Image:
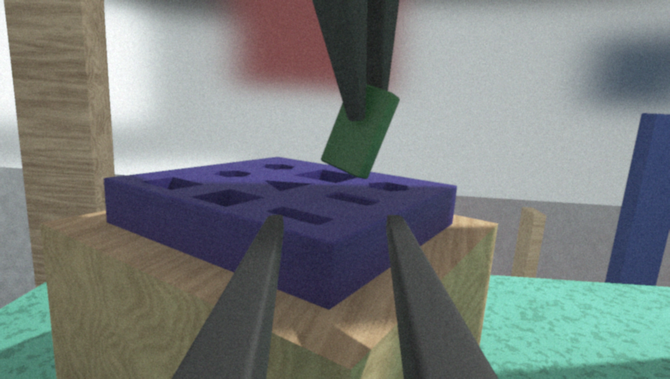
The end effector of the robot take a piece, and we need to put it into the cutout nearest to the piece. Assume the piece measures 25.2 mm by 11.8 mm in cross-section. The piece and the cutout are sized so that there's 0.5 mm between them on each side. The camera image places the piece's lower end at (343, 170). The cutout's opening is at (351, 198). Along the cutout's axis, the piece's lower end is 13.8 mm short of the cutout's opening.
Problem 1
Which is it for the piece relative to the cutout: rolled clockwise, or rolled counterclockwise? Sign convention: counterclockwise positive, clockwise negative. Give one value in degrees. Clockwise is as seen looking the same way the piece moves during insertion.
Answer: 0
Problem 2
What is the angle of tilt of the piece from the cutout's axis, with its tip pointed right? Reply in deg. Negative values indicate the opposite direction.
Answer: -18
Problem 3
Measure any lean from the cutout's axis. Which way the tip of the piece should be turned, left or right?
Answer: It should be turned to the right.
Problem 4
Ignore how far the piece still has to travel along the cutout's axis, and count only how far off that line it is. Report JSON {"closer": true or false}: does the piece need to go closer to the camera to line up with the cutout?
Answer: {"closer": true}
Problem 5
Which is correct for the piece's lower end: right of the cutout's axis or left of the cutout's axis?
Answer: Left
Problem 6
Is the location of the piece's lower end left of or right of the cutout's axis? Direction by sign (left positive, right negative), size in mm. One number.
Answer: +5
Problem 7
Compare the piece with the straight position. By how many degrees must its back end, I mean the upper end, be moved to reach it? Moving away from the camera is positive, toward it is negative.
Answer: -4°
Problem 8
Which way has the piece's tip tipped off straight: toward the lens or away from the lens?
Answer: Toward the lens, by 4°.
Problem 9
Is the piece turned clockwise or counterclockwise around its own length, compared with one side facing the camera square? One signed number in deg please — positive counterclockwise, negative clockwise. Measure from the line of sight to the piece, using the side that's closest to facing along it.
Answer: -29
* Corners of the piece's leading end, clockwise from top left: (321, 161), (330, 163), (366, 179), (357, 177)
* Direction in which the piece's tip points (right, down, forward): [-0.37, 0.92, 0.14]
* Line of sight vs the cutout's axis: 76°
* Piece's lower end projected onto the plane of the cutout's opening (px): (341, 196)
